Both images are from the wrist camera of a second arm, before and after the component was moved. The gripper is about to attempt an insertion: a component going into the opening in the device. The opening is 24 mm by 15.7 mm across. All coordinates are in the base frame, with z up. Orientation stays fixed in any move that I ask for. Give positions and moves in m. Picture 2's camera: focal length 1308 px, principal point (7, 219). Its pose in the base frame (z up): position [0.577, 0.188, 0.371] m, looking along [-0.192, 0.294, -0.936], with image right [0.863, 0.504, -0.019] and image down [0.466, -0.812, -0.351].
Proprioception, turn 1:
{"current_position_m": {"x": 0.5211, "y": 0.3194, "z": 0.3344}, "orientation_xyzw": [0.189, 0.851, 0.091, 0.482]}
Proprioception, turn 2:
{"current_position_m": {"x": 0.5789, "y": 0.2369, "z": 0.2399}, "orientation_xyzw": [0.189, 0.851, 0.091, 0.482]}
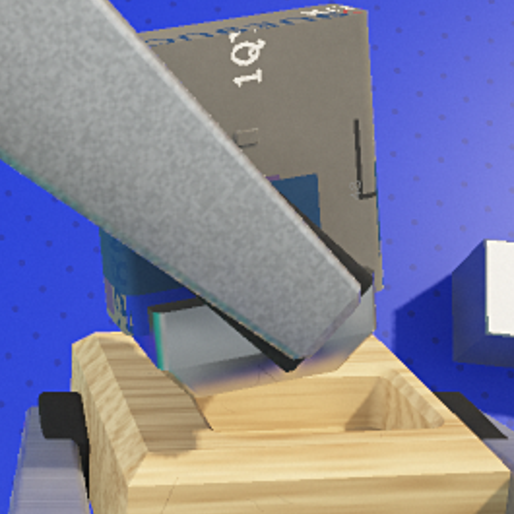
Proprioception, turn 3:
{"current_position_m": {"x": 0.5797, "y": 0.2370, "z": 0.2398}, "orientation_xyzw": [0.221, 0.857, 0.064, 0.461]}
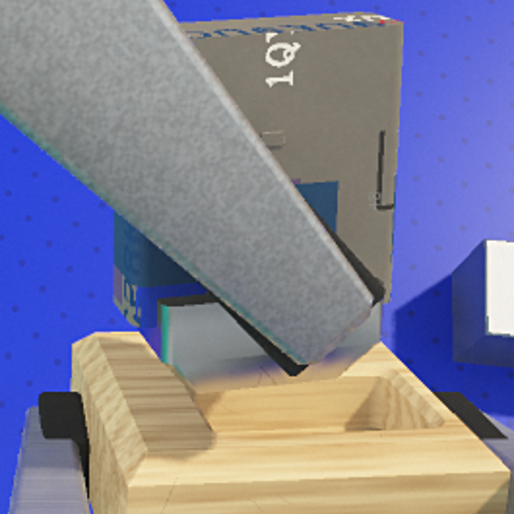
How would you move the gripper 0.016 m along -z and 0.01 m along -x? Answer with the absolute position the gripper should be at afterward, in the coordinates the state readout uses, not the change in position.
{"x": 0.5697, "y": 0.2370, "z": 0.2238}
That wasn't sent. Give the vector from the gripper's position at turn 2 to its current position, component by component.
{"x": 0.0008, "y": 0.0001, "z": -0.0001}
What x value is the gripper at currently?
0.5797
